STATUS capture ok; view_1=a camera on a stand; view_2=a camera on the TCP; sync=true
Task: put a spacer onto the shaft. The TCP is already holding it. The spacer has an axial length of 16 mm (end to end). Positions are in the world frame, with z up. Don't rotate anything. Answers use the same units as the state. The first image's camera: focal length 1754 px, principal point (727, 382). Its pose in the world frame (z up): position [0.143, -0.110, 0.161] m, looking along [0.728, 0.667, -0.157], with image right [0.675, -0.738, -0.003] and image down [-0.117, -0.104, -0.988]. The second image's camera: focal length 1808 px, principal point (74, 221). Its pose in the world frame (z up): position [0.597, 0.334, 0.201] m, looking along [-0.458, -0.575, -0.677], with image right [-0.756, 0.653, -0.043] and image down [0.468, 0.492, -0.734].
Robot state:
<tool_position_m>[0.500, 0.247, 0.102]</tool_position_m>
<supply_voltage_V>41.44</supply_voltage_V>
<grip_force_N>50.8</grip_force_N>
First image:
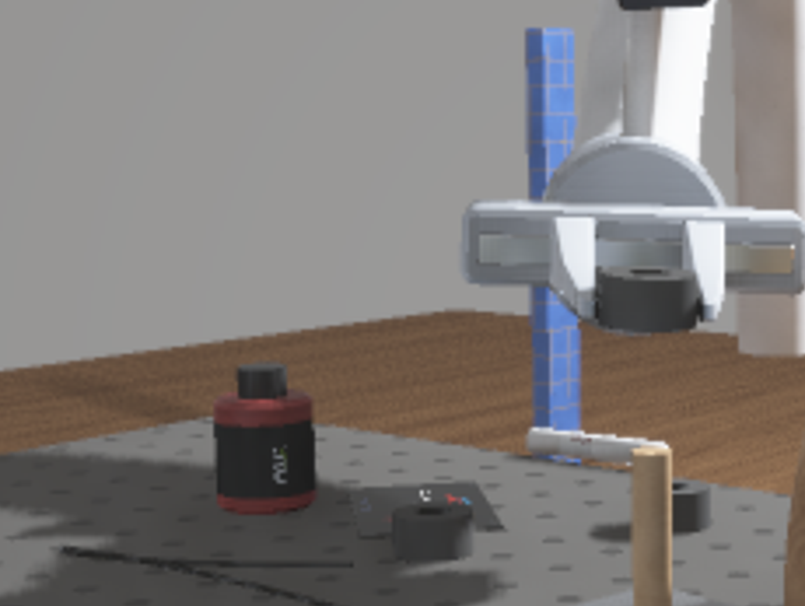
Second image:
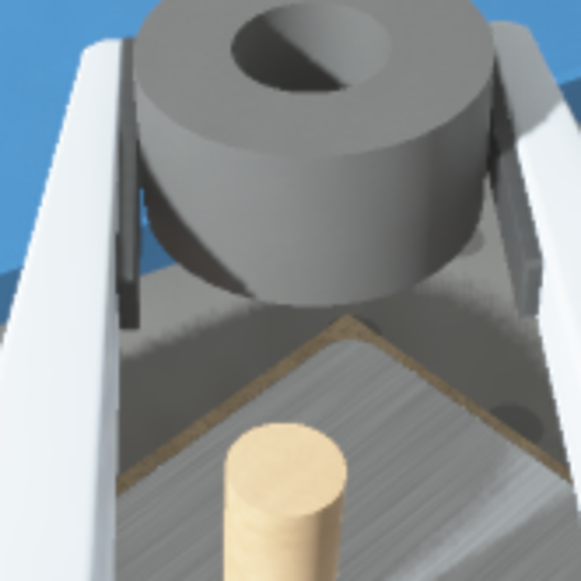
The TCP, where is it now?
[0.500, 0.247, 0.102]

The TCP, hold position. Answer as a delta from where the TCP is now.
[0.000, 0.000, 0.000]
